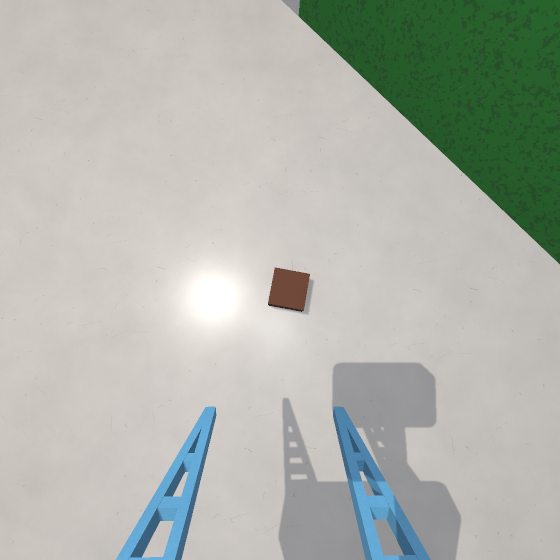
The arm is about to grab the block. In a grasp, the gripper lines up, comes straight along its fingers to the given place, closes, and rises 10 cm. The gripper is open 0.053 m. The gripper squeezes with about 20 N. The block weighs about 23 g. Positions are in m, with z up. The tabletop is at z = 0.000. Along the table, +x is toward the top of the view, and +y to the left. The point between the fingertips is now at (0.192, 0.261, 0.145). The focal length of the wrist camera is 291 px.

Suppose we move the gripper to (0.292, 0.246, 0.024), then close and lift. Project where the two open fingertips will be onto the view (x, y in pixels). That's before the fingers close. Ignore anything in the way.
(263, 260) and (320, 260)

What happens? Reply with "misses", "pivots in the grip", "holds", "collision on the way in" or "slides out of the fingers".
misses

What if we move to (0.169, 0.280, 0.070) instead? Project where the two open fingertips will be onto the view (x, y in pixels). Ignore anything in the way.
(209, 418) and (286, 418)

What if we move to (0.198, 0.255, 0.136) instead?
(232, 393) and (341, 393)

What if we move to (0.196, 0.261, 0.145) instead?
(216, 401) and (332, 401)

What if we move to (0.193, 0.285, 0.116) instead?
(183, 396) and (280, 396)

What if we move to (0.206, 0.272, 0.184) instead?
(160, 401) and (323, 401)

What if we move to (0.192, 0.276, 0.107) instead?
(204, 393) and (295, 393)

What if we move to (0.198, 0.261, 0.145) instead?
(216, 398) and (332, 398)

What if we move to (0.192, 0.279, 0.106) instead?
(198, 393) and (290, 393)
